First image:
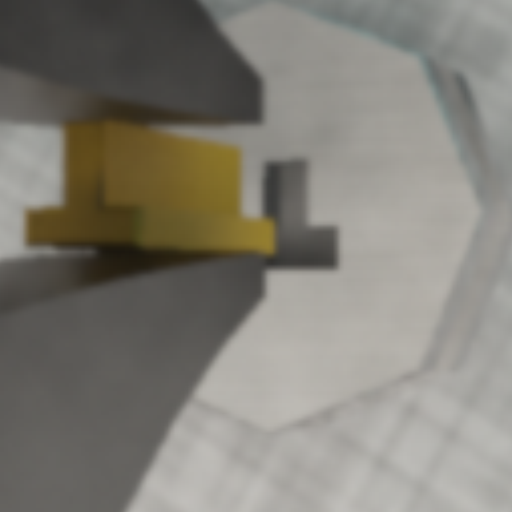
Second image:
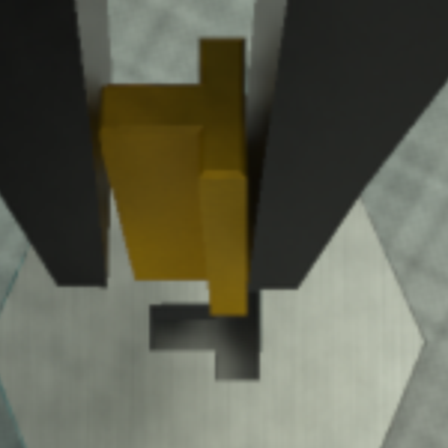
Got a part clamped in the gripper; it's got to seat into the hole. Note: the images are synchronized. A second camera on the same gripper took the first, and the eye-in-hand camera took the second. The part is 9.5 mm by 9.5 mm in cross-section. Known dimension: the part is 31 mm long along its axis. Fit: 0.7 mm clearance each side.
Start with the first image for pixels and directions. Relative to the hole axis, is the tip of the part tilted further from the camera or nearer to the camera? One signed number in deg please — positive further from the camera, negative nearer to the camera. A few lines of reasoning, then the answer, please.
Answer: Tip at [225, 201]
30 mm back along its center line: [87, 183]
If it were straight, that would be at [88, 182]
The difference has a component of 0.7 px further from the camera
At about 12.3 px/mm, that's 0.7 / 12.3 = 0.1 mm
Its rear end leans asin(0.1 / 30) = 0° that way
Answer: 0
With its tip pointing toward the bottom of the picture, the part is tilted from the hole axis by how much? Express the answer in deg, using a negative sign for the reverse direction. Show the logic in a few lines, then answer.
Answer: Tip at [225, 201]
30 mm back along its center line: [87, 183]
If it were straight, that would be at [88, 182]
The difference has a component of 1.5 px toward the bottom of the picture
At about 13.35 px/mm, that's 1.5 / 13.35 = 0.1 mm
Its rear end leans asin(0.1 / 30) = 0° that way
Answer: 0
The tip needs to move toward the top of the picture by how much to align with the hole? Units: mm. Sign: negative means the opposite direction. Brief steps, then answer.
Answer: Tip at [225, 201], hole at [285, 215]
Gap along the axis ≈ 18.5 mm
Pushed straight in, it lands at [289, 209]
Its miss has a component of 6.0 px toward the top of the picture
Scale that way ≈ 10.14 px/mm
Offset = 6.0 / 10.14 = 0.6 mm
Answer: -0.6
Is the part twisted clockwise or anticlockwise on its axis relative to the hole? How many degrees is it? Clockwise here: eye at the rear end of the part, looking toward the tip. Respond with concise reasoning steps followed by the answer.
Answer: Across its tip, its midline runs from [224, 249] to [225, 152]
Matched to the hole, that would run from [224, 249] to [225, 152]
So it's rolled about 0°
Answer: 0 degrees
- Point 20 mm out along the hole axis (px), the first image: [215, 206]
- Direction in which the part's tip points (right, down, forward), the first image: [0.27, 0.07, 0.96]
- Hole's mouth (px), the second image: [204, 327]
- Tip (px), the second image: [191, 262]
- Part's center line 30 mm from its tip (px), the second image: [172, 114]
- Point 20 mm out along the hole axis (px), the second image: [196, 260]
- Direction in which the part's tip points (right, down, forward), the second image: [0.05, 0.13, 0.99]
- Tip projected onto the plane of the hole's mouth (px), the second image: [199, 323]
